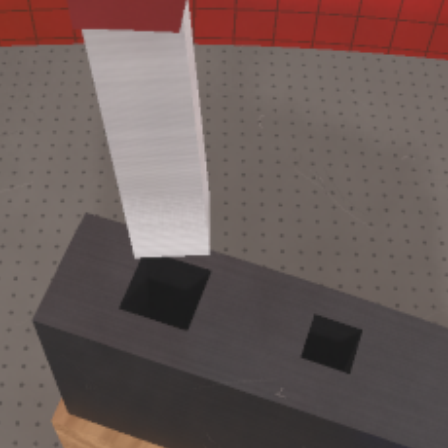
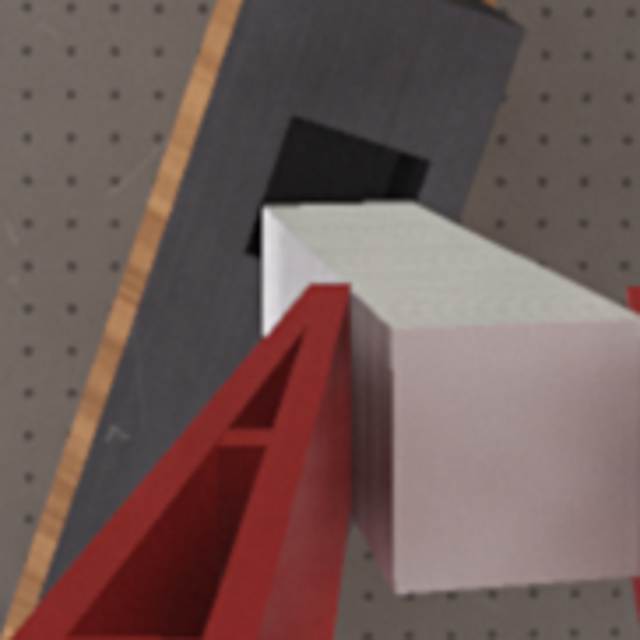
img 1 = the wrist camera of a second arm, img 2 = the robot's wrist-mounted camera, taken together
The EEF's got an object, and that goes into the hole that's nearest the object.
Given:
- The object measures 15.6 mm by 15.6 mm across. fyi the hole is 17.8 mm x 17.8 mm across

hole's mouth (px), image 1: (165, 289)
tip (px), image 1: (173, 227)
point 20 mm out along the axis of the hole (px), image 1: (164, 246)
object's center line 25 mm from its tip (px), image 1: (159, 142)
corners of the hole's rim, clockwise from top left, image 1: (144, 249), (211, 270), (187, 331), (118, 308)
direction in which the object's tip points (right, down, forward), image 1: [0.12, 0.50, 0.86]
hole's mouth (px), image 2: (337, 207)
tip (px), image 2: (338, 280)
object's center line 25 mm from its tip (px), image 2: (379, 318)
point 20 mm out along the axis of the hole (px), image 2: (341, 242)
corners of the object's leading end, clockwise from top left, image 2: (263, 207), (411, 202), (413, 352), (264, 359)
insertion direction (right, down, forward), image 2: [-0.07, -0.09, 0.99]
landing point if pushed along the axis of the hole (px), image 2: (333, 224)
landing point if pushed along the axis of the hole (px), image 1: (174, 291)
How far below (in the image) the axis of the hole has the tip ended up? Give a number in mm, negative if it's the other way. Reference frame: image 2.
2.1
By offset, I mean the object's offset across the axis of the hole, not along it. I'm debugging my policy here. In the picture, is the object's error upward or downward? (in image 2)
Downward
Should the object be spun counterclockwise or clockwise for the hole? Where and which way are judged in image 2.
Clockwise
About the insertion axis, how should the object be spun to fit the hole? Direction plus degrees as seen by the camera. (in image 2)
CW 19°
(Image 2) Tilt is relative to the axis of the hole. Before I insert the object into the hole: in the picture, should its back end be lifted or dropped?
Dropped
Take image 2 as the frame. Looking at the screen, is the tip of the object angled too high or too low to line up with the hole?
Too low
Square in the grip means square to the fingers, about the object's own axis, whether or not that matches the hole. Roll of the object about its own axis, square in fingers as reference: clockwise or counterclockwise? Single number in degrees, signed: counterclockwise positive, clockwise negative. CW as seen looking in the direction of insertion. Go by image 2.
1
